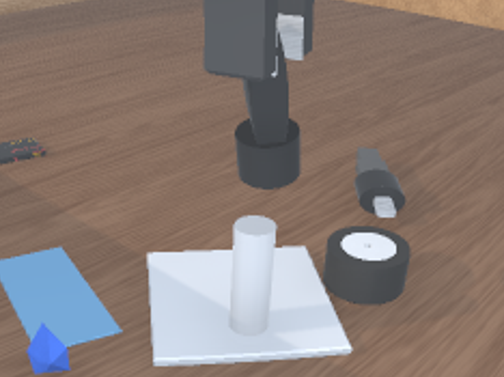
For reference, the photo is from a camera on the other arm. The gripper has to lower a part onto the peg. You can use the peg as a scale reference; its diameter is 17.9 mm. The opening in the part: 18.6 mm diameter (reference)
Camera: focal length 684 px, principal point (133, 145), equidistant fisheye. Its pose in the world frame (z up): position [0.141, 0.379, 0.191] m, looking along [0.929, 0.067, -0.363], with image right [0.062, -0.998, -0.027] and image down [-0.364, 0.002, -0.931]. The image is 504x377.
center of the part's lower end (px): (269, 171)
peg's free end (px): (255, 225)
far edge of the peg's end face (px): (256, 215)
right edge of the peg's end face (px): (276, 226)
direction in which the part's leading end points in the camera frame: [0.15, 0.85, 0.51]
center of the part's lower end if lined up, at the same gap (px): (257, 183)
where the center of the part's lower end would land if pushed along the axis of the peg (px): (267, 212)
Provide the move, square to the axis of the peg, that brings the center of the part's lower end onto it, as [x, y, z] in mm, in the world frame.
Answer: [-12.0, 6.4, 0.0]
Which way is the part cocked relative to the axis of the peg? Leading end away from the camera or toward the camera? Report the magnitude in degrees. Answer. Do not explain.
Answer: away, 11°
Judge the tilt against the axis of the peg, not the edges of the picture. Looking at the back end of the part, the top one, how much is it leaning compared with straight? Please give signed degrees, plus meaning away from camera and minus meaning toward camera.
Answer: -11°
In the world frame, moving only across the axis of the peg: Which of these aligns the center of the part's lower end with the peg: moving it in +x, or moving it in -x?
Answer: -x
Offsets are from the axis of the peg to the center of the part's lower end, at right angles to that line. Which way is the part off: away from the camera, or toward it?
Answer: away
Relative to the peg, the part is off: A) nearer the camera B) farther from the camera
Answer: B
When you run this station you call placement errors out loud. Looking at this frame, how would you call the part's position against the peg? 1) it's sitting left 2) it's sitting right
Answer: 2
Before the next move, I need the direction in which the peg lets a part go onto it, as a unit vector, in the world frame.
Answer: [0.00, 0.00, -1.00]
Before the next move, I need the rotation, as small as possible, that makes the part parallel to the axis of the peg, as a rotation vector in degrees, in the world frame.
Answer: [6, 10, 0]
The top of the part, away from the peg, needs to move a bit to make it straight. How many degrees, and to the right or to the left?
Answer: 5° to the right
